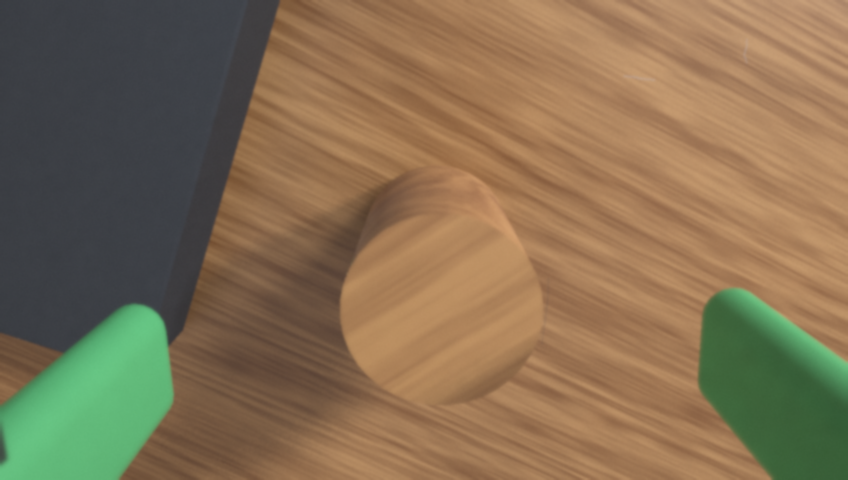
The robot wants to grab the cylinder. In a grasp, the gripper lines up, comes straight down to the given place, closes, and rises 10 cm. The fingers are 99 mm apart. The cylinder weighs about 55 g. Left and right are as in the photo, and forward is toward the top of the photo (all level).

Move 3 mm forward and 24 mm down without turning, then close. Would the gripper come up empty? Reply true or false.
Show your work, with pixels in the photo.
Open fingertips: (208, 303) and (660, 291)
Their height above the table: 57 mm
Way in: clear.
The fingers overlap it by 9 mm from their tips.
Width at the pads: 41 mm
Once gripped, the pads press on it head-on.
Weight: about 55 g
Center of mass: (438, 267), 1 mm horizontally from the middle of where it's gripped
The pads can hold that.
Answer: false
